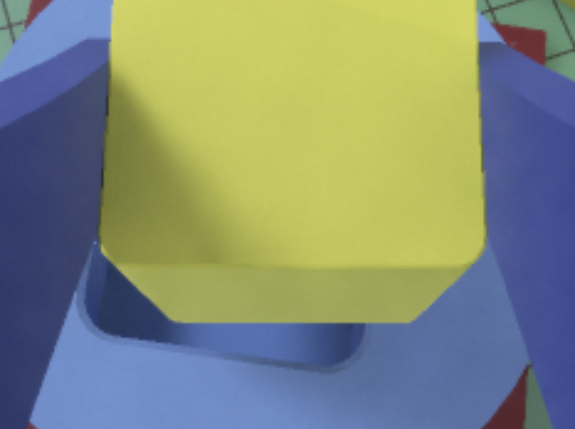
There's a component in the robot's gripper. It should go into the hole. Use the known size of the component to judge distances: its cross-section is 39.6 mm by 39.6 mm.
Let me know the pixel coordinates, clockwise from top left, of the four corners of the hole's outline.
(130, 59), (390, 97), (360, 370), (76, 329)
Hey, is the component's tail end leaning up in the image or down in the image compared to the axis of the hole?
down
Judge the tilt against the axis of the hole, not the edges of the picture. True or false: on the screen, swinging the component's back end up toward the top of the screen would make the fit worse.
False
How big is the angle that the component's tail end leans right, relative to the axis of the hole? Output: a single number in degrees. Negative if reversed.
-3
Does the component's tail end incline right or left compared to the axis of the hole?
left
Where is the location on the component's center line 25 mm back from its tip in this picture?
(293, 155)
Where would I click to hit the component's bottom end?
(293, 189)
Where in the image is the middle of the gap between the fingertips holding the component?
(294, 93)
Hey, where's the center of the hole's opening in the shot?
(240, 208)
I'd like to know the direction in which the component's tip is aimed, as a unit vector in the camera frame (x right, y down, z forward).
[-0.02, 0.37, 0.93]
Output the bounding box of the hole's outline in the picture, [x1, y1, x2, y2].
[76, 59, 390, 370]
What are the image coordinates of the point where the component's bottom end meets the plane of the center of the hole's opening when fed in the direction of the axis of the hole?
(288, 210)
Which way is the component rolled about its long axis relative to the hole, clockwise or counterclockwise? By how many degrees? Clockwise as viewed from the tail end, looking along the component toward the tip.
7° counterclockwise
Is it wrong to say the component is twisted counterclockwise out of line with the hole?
No
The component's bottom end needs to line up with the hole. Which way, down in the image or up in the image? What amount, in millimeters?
0.3 mm up
